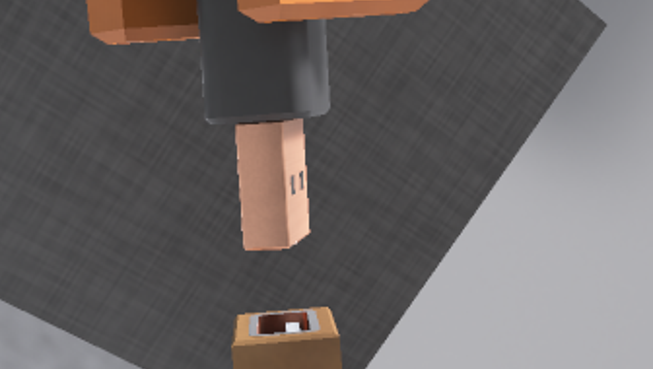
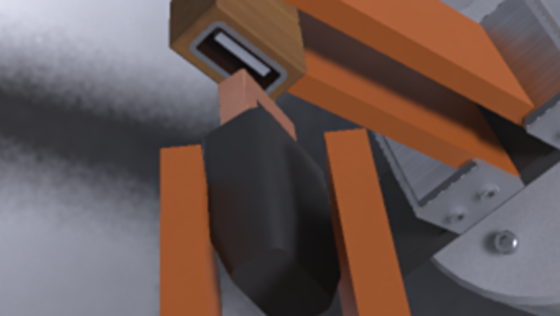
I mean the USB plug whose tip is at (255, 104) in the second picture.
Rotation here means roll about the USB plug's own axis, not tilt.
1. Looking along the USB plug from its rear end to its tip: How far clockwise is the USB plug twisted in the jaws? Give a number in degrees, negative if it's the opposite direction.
-31

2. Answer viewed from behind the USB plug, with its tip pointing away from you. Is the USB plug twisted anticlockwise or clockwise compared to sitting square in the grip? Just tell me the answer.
anticlockwise

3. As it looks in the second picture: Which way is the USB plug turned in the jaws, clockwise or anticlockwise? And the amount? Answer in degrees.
anticlockwise, 31°

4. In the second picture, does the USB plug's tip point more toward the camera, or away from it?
away

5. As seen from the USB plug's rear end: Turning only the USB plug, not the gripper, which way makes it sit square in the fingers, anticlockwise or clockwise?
clockwise
